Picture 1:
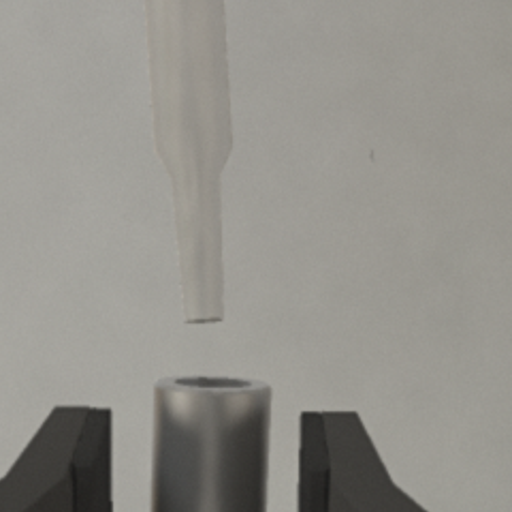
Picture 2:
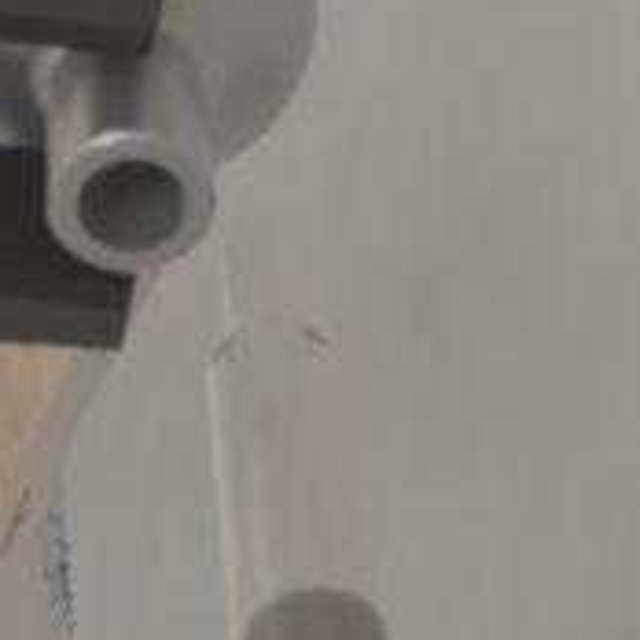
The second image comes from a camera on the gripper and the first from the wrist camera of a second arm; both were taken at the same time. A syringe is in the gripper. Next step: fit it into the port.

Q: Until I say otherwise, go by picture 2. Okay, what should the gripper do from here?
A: Tilt the syringe's tail end 5° away from the camera, pivoting on its tip. Shift the syringe 9 mm left. Then guide it straight in.
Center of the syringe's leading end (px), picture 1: (204, 320)
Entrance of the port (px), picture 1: (213, 382)
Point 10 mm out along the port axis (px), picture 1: (216, 293)
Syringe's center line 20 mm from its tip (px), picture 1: (193, 148)
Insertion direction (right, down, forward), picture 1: [-0.04, 0.99, 0.16]
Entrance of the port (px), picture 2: (132, 206)
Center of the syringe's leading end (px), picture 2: (251, 239)
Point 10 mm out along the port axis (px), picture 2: (136, 278)
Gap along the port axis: 6 mm
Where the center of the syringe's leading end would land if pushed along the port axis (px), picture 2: (245, 196)
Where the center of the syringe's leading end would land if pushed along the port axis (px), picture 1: (202, 372)
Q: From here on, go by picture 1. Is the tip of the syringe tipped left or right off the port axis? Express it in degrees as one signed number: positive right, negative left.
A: 5
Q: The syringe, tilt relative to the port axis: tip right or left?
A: Right
